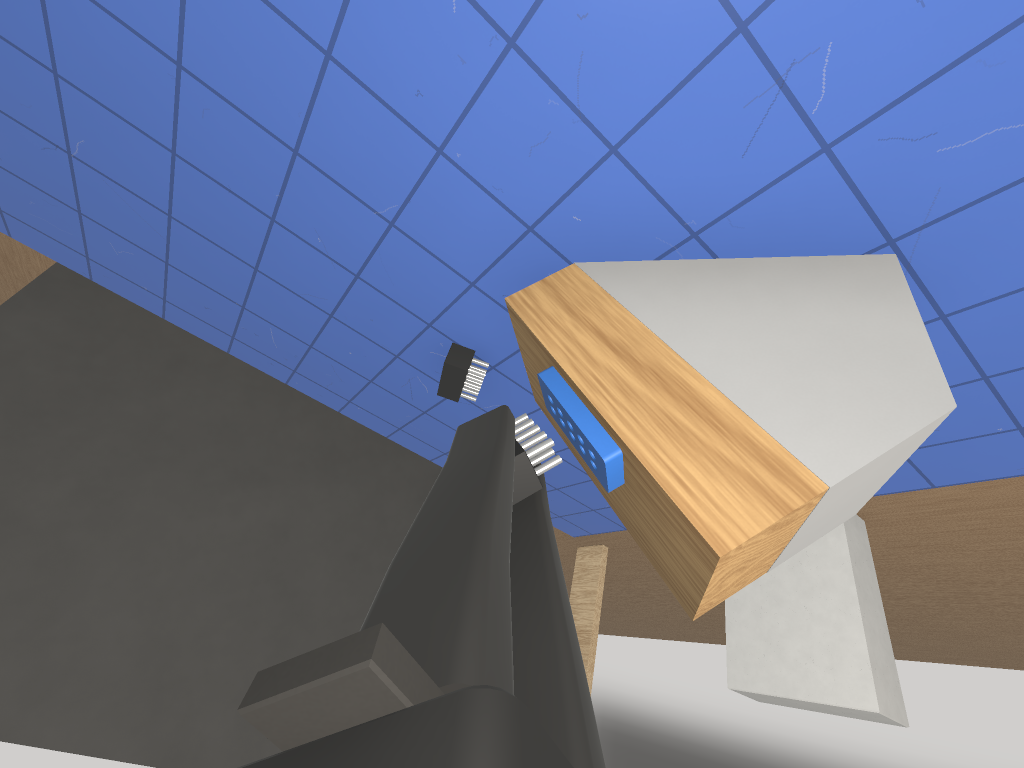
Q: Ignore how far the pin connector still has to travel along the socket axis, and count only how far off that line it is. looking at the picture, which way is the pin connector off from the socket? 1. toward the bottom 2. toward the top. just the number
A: 2
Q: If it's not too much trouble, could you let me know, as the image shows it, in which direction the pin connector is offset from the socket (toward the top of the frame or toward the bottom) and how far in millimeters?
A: Toward the top of the frame, 4.2 mm
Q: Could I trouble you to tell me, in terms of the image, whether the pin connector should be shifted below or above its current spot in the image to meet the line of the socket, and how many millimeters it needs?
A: Below, 4.2 mm
